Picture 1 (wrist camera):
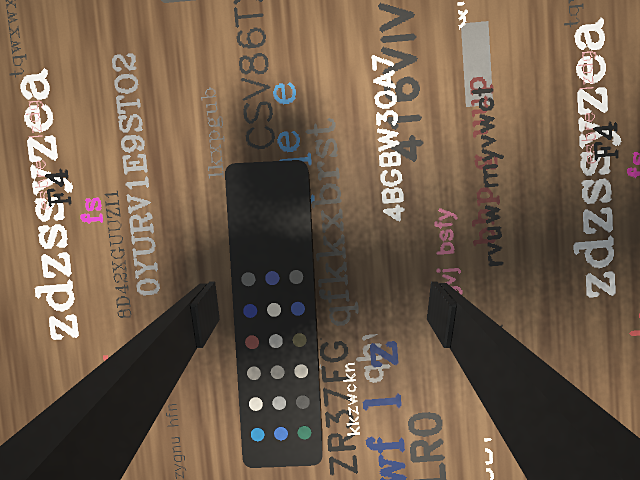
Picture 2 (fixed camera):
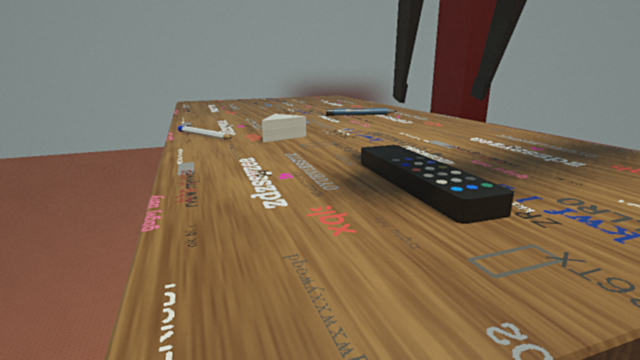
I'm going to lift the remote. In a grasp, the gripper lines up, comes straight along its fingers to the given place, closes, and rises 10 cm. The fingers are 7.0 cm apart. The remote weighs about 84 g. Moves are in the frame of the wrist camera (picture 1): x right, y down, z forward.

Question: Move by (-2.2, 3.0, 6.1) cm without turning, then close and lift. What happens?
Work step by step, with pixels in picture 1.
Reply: Open fingertips: (215, 333) and (345, 333)
Their height above the table: 0.7 cm
Way in: clear.
The fingers overlap it by 1.2 cm from their tips.
Width at the pads: 4.1 cm
Once gripped, the pads press on it head-on.
Weight: about 84 g
Center of mass: (277, 312)
The pads can hold that.
Answer: It's held firmly, and lifts cleanly.
